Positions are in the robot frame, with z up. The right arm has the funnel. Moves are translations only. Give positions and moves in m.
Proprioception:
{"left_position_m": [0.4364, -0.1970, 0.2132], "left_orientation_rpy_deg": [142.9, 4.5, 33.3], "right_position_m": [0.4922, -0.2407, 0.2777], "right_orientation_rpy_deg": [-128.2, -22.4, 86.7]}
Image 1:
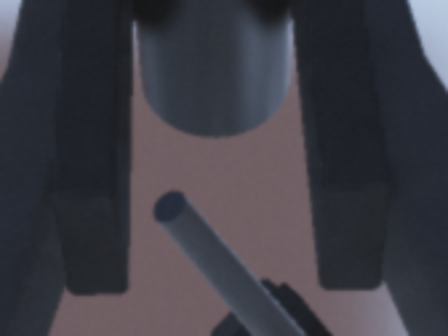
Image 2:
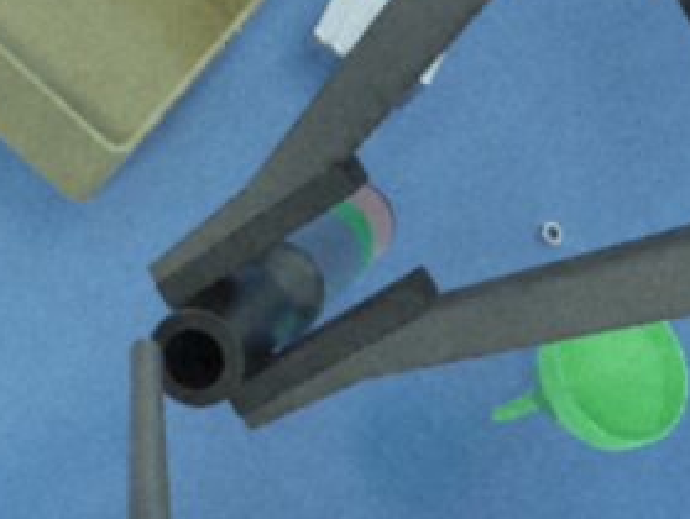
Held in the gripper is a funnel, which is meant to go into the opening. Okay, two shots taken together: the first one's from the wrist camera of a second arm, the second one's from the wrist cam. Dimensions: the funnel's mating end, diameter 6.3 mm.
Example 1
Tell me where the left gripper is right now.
[0.4364, -0.1970, 0.2132]
